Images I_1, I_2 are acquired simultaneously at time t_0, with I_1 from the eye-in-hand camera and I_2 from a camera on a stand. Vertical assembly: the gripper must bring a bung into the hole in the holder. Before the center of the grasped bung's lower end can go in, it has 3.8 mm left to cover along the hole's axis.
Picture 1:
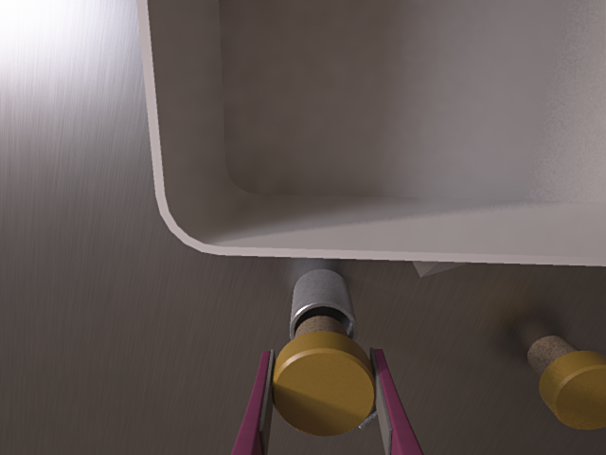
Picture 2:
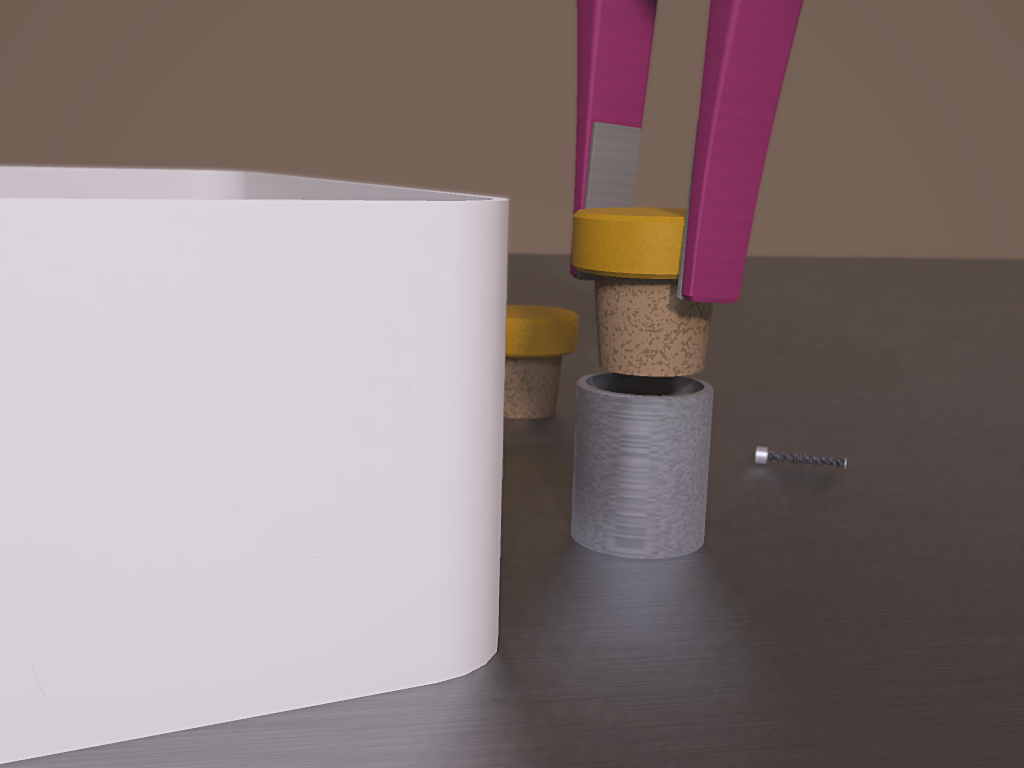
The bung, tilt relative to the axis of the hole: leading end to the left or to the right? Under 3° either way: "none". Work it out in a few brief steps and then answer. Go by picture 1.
Leading end at (321, 339)
30 mm back along its center line: (323, 391)
If it were straight, that would be at (323, 392)
The difference has a component of 0.1 px to the left
At about 3.03 px/mm, that's 0.1 / 3.03 = 0.0 mm
Its back end leans asin(0.0 / 30) = 0° that way
So: none

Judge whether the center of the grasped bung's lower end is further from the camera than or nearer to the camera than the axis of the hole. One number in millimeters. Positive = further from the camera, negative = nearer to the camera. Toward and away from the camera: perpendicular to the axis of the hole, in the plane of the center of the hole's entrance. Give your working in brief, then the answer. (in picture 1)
Picture 1: leading end at (321, 339), hole at (323, 332)
Picture 2: leading end at (651, 366), hole at (644, 383)
Let g be the gap along the axis, d the offset away from picture 1's camera, and s the offset to the right in picture 1
s ≈ -1.0 mm
In picture 1 it looks 2.7 mm out along the axis: 0.54 g + 0.84 d = 2.7
In picture 2 it looks 3.7 mm out along the axis: 0.98 g + 0.12 d + 0.15 s = 3.7
Solving: g = 3.8 mm, d = 0.7 mm
So: 0.7

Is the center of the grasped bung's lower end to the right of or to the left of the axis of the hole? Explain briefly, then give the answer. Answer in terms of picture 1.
Leading end at (321, 339), hole at (323, 332)
Gap along the axis ≈ 3.8 mm
Pushed straight in, it lands at (321, 334)
Its miss has a component of 2.4 px to the left
Scale that way ≈ 2.39 px/mm
Offset = 2.4 / 2.39 = 1.0 mm
So: Left
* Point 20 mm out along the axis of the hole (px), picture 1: (325, 363)
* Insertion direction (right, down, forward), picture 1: [0.04, -0.29, 0.96]
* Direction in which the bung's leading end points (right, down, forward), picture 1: [0.04, -0.27, 0.96]
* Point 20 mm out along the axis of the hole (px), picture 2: (649, 288)
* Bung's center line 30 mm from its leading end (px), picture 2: (656, 221)
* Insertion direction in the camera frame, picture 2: [-0.03, 0.98, 0.20]
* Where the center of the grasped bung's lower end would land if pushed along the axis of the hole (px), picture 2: (650, 384)

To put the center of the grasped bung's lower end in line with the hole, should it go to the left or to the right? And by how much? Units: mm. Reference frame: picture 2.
Left, 1.2 mm

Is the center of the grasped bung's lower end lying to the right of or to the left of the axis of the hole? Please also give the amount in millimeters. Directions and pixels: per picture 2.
Right, 1.2 mm

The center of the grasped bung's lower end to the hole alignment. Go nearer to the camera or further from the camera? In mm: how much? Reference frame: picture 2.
Further, 0.4 mm
